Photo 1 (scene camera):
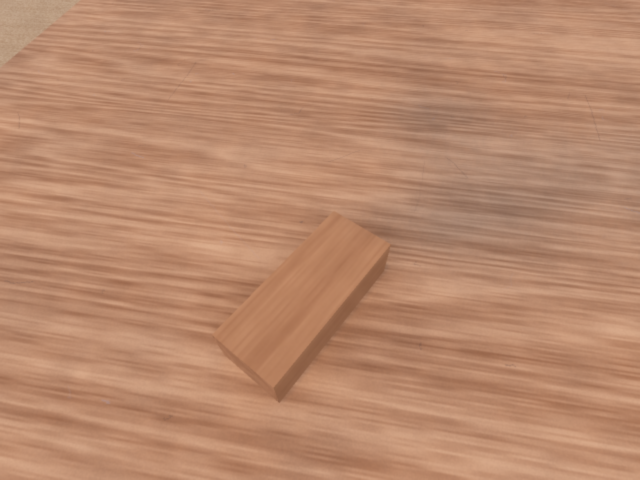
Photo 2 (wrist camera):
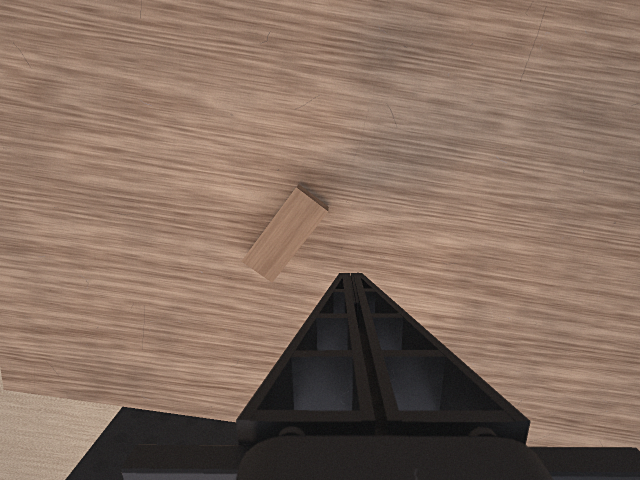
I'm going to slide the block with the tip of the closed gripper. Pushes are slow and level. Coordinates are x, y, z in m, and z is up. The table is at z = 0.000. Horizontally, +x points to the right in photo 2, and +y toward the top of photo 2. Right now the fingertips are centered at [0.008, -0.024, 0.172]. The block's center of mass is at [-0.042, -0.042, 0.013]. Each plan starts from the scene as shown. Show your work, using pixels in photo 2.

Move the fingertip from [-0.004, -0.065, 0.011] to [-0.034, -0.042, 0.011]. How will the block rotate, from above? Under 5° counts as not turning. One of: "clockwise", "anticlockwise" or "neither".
Center of mass: [285, 233]
Path: [325, 255] to [294, 232]
Looking along the push, its line passes 0.006 m right of the center of mass.
Pushing on the right turns it counterclockwise.
Answer: anticlockwise

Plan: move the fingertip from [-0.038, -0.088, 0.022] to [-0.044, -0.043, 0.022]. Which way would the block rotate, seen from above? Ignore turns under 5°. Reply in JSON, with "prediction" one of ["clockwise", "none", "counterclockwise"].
Center of mass: [285, 233]
Path: [290, 281] to [282, 236]
Looking along the push, its line passes 0.002 m left of the center of mass.
The fingertip meets that side 45° from head-on, so it slides along it, and the force ends up left of the center of mass.
That turns it clockwise.
Answer: {"prediction": "clockwise"}
